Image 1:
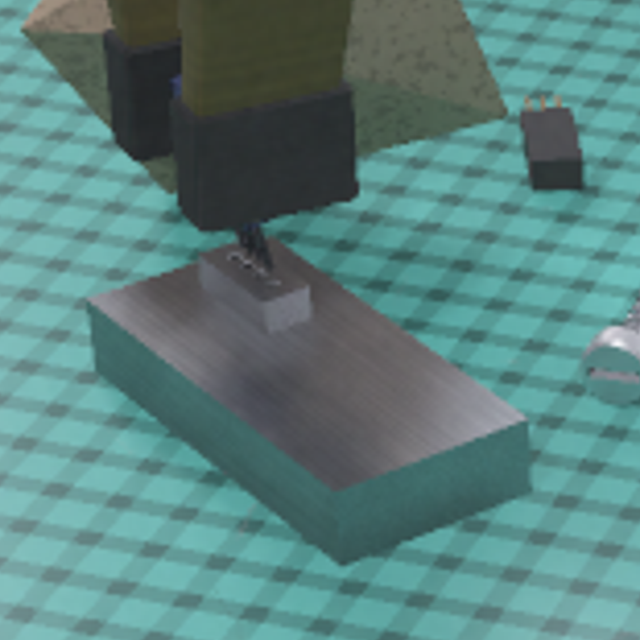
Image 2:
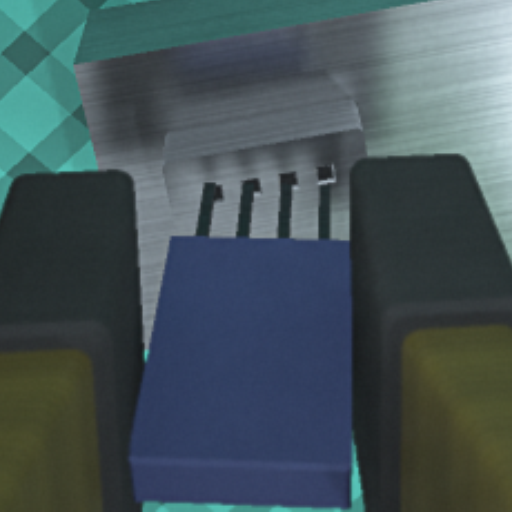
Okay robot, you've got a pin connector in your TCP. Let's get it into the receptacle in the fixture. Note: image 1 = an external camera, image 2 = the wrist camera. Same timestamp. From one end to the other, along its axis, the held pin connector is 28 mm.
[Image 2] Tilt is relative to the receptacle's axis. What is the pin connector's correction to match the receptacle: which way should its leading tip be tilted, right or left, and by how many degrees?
Left, 7 degrees

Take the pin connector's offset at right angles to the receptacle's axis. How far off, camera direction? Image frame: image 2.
0.9 mm too close to the camera.

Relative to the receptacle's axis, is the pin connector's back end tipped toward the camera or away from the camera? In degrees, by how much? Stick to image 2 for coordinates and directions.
10° away

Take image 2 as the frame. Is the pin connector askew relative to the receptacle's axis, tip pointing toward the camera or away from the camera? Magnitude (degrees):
10° toward

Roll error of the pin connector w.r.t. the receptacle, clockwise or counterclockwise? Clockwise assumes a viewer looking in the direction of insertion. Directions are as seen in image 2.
Clockwise

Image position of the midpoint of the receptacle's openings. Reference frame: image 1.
(253, 270)

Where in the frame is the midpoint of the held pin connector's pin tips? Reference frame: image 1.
(257, 256)

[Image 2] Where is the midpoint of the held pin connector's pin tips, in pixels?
(267, 188)

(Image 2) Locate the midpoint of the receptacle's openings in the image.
(269, 184)

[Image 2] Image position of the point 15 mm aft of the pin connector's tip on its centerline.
(254, 326)

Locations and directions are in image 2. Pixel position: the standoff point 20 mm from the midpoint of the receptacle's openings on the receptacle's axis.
(281, 336)

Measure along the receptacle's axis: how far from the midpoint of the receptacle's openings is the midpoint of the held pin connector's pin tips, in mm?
1.9 mm

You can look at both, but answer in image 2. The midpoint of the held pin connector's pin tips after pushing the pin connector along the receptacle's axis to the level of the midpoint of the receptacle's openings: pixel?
(266, 176)

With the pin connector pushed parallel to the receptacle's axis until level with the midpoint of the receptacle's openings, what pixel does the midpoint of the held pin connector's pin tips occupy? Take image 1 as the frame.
(258, 268)
